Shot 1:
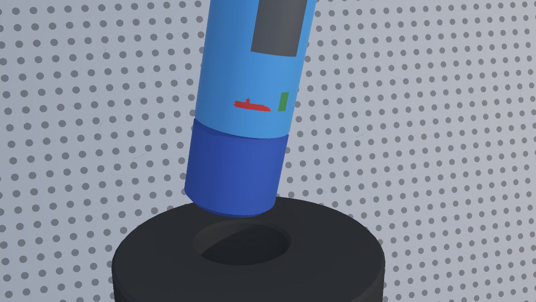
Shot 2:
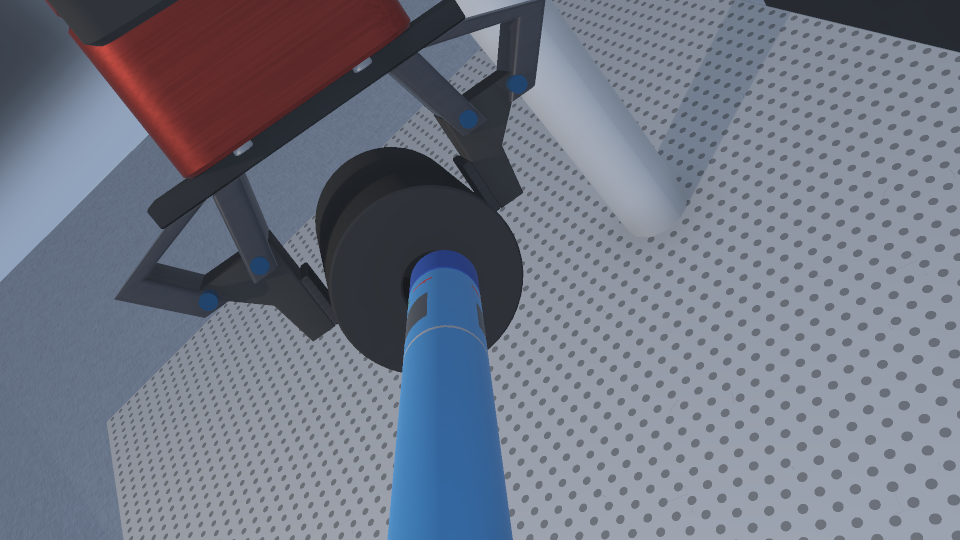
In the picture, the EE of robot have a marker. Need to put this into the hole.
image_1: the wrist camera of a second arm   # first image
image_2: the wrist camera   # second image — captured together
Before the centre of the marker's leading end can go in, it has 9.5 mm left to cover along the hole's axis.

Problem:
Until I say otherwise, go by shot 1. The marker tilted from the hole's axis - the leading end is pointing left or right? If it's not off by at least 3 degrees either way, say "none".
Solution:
left

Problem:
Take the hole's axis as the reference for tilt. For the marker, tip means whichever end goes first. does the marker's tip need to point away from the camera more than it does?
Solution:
no

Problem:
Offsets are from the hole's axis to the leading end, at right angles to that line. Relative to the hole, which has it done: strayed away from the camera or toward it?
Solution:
toward

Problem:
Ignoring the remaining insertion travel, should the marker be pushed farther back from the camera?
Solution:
Yes.
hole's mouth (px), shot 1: (242, 239)
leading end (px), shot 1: (229, 198)
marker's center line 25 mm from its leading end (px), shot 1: (254, 51)
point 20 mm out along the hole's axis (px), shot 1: (240, 133)
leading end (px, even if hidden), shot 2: (444, 281)
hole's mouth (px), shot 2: (437, 285)
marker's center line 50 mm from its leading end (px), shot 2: (446, 375)
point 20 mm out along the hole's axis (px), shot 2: (453, 310)
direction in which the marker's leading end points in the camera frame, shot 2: [-0.04, -0.31, 0.95]
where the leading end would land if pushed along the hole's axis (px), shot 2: (436, 270)
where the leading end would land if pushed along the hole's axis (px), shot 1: (230, 248)
